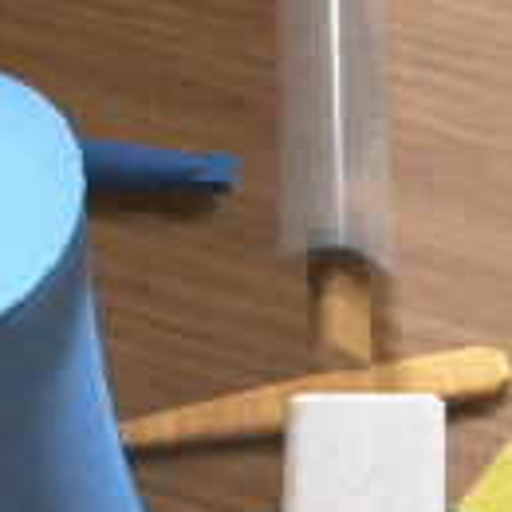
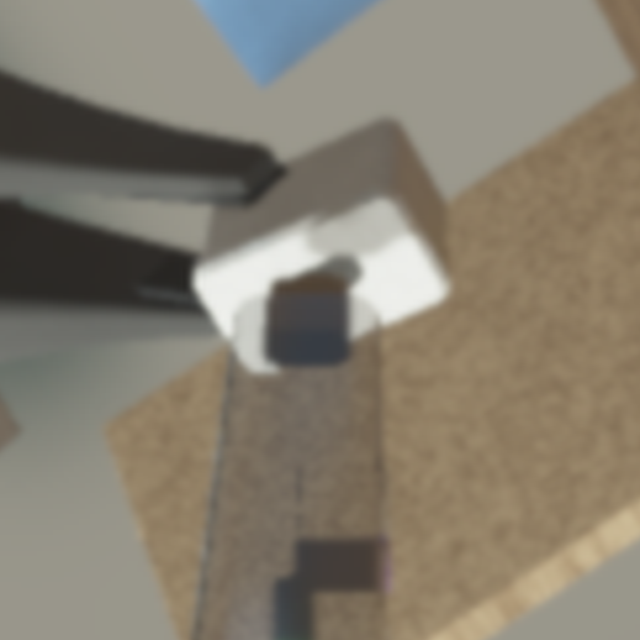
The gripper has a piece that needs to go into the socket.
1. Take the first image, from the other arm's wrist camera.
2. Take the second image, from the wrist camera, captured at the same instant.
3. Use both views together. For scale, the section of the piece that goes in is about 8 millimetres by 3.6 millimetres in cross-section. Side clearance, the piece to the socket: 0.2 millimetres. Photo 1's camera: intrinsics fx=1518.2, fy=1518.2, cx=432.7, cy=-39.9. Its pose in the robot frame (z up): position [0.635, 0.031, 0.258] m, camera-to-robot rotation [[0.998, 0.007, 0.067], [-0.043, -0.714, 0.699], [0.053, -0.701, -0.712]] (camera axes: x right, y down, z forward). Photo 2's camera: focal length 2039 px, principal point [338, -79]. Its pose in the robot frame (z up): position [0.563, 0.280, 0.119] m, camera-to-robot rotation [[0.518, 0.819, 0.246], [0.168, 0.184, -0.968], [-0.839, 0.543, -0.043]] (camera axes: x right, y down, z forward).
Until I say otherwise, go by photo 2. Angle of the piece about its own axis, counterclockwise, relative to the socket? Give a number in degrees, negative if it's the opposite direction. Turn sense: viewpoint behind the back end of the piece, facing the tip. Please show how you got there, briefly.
Across its tip, its midline runs from [267, 291] to [352, 290]
Matched to the socket, that would run from [272, 308] to [347, 272]
So it's rolled about 27° clockwise
So: -27
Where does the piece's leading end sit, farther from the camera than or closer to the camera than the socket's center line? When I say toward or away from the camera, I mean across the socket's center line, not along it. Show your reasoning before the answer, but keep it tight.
Photo 2: tip at [309, 290], socket at [323, 280]
Photo 1: tip at [341, 361], socket at [365, 421]
Let g be the gap along the axis, d the offset away from photo 2's camera, and s the offset to the right in photo 2
s ≈ -1.2 mm
In photo 2 it looks 1.0 mm out along the axis: 0.5 g + 0.86 d + 0.01 s = 1.0
In photo 1 it looks 5.3 mm out along the axis: 0.98 g + 0.13 d - 0.17 s = 5.3
Solving: g = 5.5 mm, d = -2.0 mm
So: Closer
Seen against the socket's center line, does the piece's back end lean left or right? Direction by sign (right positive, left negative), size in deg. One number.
+1
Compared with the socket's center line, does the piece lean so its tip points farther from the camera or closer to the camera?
Farther
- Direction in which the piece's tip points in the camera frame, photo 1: [0.06, 0.83, -0.55]
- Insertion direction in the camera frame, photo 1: [0.00, 0.87, -0.49]
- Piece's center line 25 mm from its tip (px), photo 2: [301, 424]
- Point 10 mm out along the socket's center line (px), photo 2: [318, 336]
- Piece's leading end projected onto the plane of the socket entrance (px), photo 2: [312, 261]
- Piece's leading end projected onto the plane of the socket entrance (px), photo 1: [339, 422]
